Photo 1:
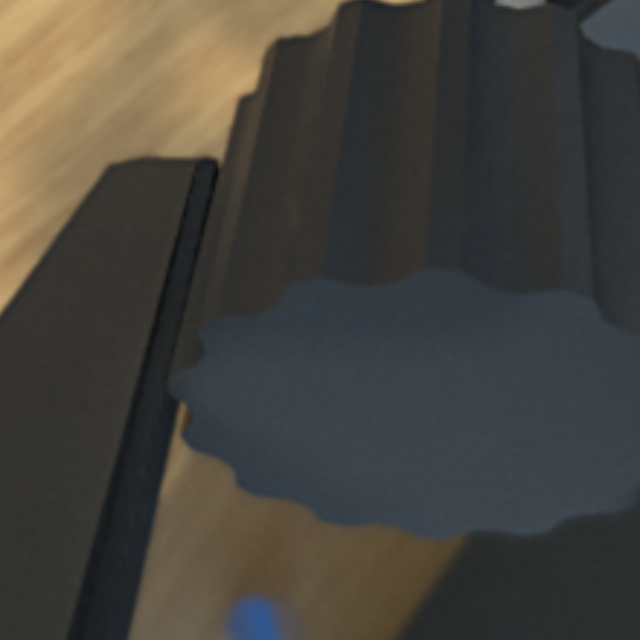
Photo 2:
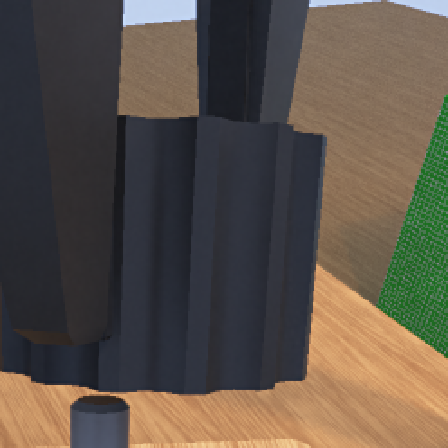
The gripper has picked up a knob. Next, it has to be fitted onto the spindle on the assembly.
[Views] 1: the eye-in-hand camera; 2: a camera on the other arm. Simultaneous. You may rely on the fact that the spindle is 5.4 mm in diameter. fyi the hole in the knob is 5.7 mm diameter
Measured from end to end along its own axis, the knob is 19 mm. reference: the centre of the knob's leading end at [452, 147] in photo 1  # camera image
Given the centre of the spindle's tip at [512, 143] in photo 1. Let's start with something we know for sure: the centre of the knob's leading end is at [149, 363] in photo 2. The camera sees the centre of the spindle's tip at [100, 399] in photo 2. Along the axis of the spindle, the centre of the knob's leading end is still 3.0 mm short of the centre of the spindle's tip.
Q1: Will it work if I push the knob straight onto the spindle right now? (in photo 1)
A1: No. Shift the knob 4.1 mm to the right and 3.0 mm further from the camera. Then slide it straight on.
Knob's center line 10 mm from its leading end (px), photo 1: [445, 278]
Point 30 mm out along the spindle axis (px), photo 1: [517, 614]
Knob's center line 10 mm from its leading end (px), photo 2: [153, 253]
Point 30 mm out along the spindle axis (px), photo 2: [102, 38]
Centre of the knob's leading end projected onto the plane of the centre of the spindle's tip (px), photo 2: [148, 394]
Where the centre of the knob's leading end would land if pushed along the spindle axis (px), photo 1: [453, 113]
